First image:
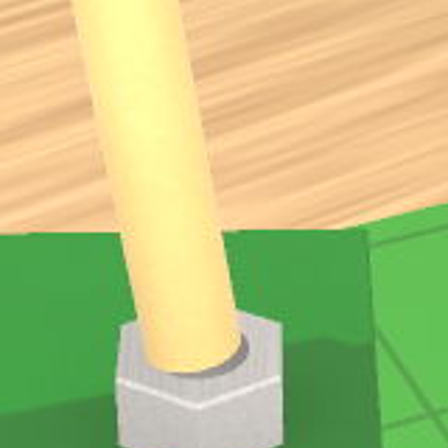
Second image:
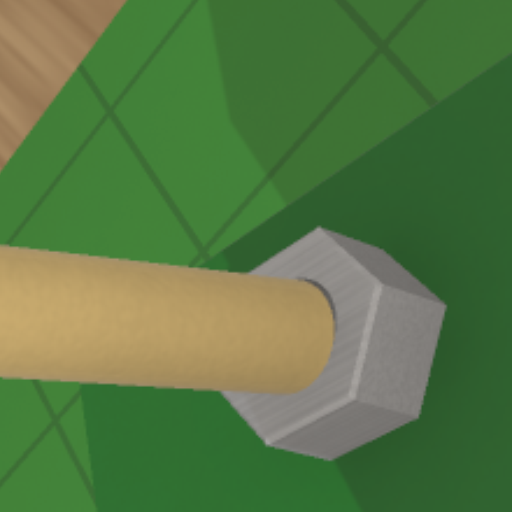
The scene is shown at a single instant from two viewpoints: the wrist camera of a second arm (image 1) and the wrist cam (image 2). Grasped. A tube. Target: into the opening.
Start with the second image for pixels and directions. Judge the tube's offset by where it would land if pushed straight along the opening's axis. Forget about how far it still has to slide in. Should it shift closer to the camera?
No

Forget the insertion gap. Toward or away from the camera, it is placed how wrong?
Too much toward the camera

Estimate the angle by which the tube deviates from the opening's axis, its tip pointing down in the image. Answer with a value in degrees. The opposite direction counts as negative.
-8

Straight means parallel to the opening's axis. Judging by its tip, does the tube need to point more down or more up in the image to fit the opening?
down
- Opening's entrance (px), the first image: (199, 349)
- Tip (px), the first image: (193, 345)
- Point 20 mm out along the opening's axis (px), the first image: (192, 178)
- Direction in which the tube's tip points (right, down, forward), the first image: [0.16, 0.88, 0.45]
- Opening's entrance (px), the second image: (289, 335)
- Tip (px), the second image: (288, 337)
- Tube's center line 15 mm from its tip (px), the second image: (155, 325)
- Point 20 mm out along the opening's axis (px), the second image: (112, 283)
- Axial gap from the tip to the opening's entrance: 0.8 mm
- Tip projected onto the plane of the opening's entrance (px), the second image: (295, 339)
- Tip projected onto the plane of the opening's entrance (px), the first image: (193, 352)
